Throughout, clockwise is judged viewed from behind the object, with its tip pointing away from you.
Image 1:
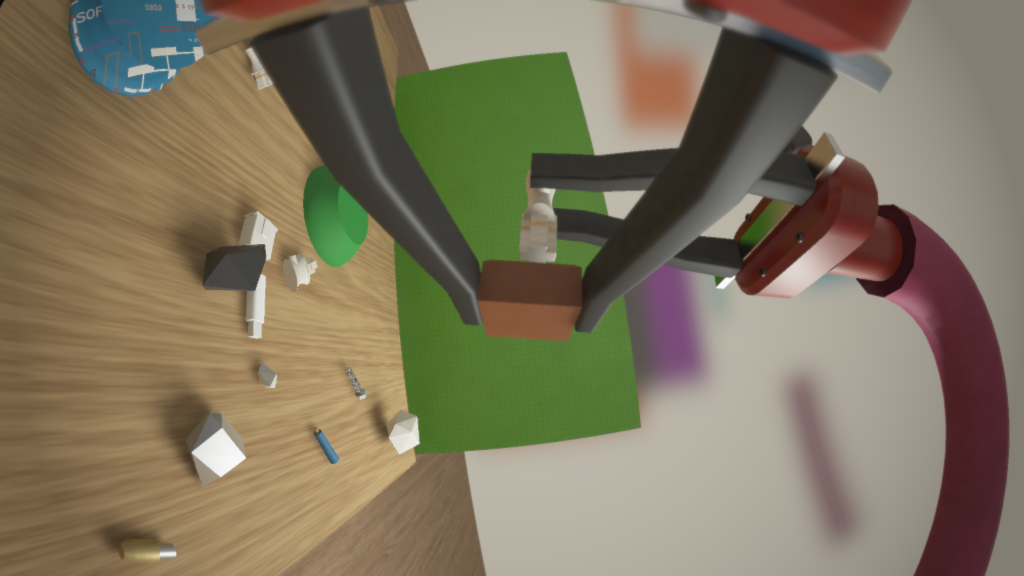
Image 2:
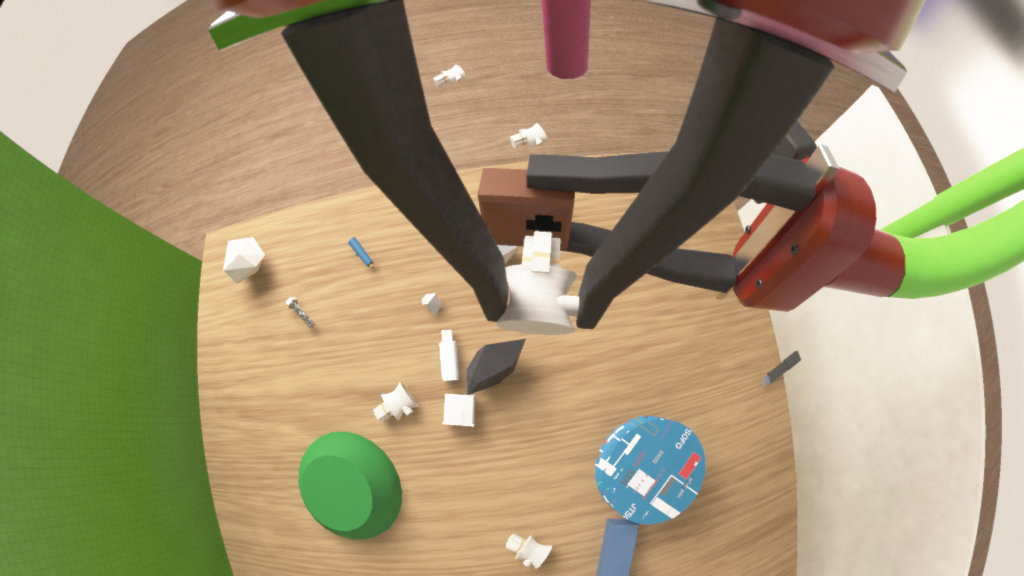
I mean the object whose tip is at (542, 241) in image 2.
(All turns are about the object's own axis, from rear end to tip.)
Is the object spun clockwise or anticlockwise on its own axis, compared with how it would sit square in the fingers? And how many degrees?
0°
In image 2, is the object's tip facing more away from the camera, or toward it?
away
